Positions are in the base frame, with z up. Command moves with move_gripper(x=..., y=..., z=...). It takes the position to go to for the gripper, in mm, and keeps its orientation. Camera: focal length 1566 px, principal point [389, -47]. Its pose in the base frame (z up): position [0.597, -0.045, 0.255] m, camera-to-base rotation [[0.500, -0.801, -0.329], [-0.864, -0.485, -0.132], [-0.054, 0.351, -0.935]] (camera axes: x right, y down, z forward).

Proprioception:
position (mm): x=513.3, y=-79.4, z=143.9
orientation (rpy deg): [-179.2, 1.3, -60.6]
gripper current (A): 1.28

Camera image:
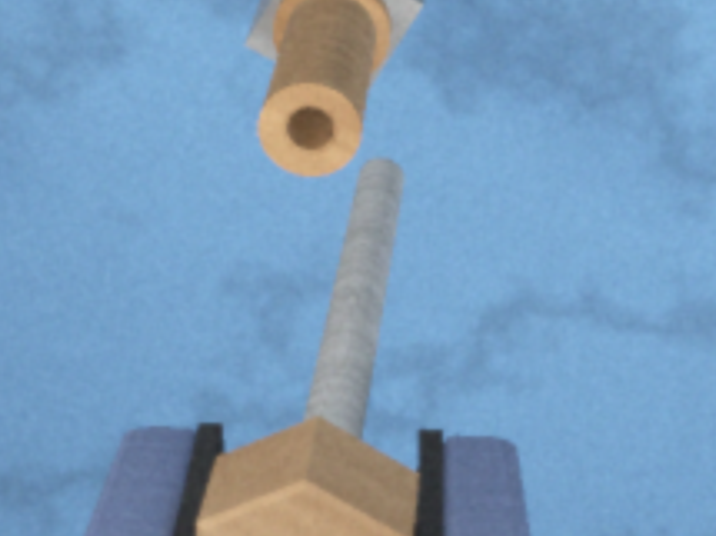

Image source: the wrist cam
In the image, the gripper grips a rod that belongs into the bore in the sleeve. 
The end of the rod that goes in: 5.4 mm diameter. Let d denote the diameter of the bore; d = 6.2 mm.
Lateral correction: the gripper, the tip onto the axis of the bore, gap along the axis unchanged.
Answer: move_gripper(x=504.3, y=-72.4, z=143.9)
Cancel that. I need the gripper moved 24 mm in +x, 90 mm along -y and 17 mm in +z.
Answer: move_gripper(x=537.3, y=-169.4, z=160.9)
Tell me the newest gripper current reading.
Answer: 1.28 A
